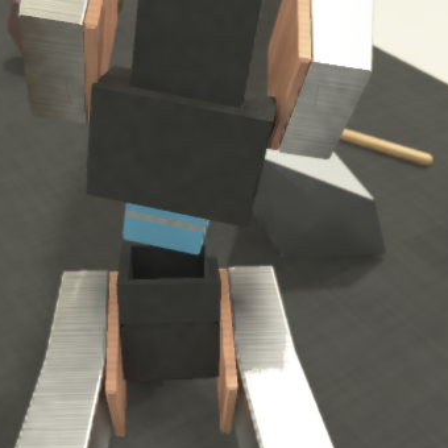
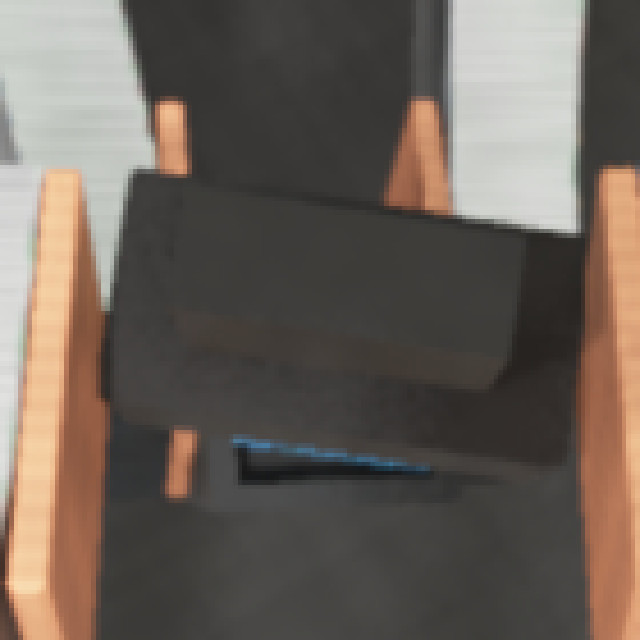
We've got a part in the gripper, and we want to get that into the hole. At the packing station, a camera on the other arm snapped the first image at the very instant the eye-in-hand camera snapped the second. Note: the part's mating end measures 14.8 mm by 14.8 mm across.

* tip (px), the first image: (167, 230)
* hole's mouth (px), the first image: (168, 260)
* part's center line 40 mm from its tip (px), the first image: (200, 10)
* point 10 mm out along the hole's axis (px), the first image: (167, 215)
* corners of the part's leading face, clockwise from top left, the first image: (141, 208), (207, 222), (197, 254), (124, 239)
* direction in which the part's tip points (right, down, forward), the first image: [-0.14, 0.81, 0.57]
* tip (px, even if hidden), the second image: (346, 362)
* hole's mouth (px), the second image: (333, 381)
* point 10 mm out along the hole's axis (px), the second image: (353, 378)
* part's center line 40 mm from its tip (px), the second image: (347, 288)
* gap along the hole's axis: 7.2 mm
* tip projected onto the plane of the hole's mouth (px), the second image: (331, 364)
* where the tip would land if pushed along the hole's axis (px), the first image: (168, 263)
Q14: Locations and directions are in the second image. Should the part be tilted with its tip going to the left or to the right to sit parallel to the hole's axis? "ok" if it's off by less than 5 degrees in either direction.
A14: left
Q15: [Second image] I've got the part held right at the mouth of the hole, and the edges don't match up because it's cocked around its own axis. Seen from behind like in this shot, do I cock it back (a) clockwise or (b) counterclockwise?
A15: b
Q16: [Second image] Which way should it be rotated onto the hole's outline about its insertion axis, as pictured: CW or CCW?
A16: CCW
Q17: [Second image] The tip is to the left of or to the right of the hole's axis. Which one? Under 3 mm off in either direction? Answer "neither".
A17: neither
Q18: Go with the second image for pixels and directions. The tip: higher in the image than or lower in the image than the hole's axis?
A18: higher
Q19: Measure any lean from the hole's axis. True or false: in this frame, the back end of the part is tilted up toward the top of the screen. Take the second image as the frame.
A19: True
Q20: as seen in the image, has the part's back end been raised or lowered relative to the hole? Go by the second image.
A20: it's been raised.
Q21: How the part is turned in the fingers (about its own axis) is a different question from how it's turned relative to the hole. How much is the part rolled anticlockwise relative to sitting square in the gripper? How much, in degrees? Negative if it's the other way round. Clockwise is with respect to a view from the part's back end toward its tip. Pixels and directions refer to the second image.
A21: -9
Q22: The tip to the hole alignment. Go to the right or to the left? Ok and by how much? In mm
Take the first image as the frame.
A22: left, 0.1 mm
